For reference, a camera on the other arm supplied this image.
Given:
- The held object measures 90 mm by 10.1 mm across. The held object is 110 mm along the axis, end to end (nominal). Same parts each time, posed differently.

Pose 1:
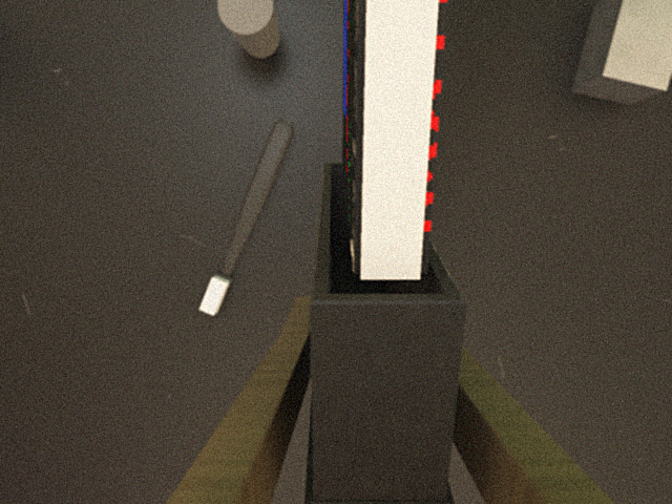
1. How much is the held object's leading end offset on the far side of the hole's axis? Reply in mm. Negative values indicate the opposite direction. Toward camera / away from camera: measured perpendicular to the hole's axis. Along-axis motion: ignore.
0.1
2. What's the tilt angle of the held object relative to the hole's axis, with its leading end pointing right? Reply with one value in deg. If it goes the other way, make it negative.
0
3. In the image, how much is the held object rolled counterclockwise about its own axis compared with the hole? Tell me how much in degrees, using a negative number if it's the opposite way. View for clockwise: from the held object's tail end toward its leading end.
0
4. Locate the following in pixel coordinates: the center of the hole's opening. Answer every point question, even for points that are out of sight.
(365, 202)
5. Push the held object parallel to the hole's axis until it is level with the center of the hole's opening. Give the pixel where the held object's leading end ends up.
(368, 202)
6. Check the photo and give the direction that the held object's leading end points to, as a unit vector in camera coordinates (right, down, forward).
[0.00, 0.94, 0.35]

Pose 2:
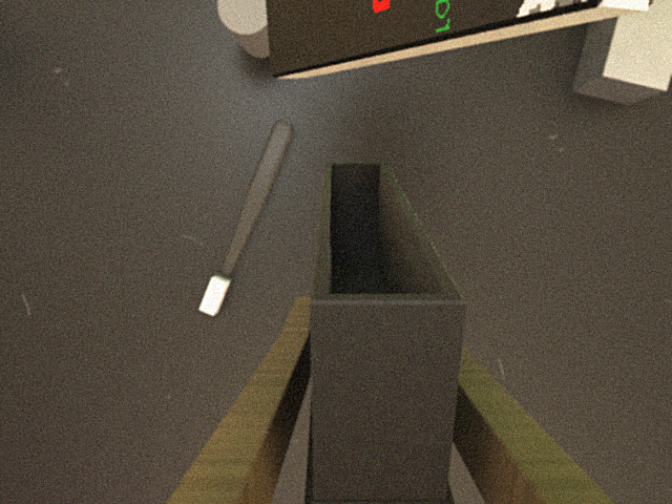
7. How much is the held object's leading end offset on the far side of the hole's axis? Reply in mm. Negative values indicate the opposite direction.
-6.9
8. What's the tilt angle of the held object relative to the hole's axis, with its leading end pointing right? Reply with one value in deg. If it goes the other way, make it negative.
3
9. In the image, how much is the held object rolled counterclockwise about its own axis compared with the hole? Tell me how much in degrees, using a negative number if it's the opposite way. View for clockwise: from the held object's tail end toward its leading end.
30
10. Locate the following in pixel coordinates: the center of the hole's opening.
(365, 202)
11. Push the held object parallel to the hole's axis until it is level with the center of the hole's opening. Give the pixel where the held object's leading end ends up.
(383, 211)
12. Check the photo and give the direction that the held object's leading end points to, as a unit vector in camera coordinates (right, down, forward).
[0.05, 0.96, 0.27]

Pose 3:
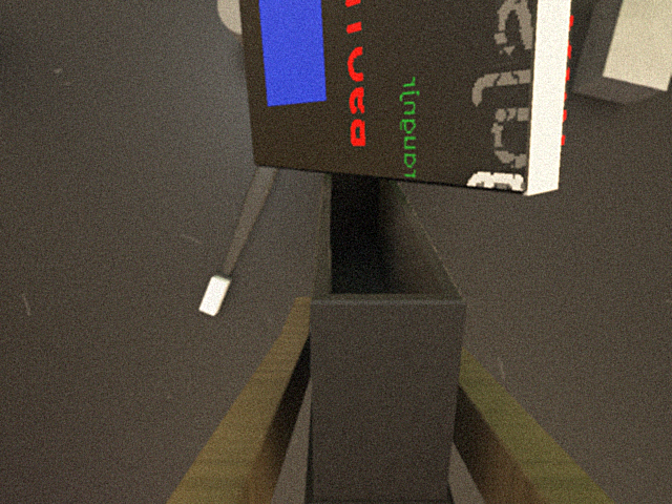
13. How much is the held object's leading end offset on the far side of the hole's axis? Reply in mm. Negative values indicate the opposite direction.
5.3
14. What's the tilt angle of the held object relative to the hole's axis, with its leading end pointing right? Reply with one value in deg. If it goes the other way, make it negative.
3
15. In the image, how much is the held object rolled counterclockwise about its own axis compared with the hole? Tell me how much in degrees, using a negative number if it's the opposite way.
36
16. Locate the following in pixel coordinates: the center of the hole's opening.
(365, 202)
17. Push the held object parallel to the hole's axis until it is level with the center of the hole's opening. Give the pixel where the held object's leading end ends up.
(362, 196)
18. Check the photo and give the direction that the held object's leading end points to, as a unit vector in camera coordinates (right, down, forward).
[0.05, 0.96, 0.27]

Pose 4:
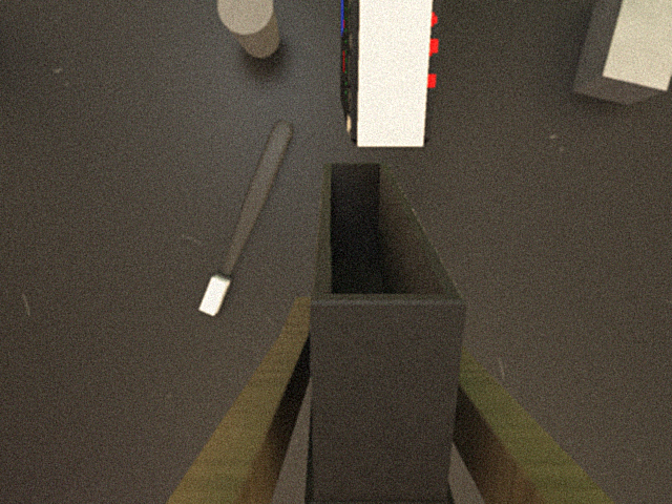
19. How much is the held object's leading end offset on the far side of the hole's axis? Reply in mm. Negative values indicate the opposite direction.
0.0
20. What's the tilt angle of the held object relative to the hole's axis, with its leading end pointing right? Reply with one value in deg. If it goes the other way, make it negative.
0
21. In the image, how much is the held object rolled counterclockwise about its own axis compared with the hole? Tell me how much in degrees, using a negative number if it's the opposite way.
0
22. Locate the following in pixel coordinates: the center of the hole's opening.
(365, 202)
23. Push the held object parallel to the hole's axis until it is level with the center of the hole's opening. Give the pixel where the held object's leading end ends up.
(365, 202)
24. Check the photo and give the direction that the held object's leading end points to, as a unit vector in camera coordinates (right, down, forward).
[0.00, 0.94, 0.35]
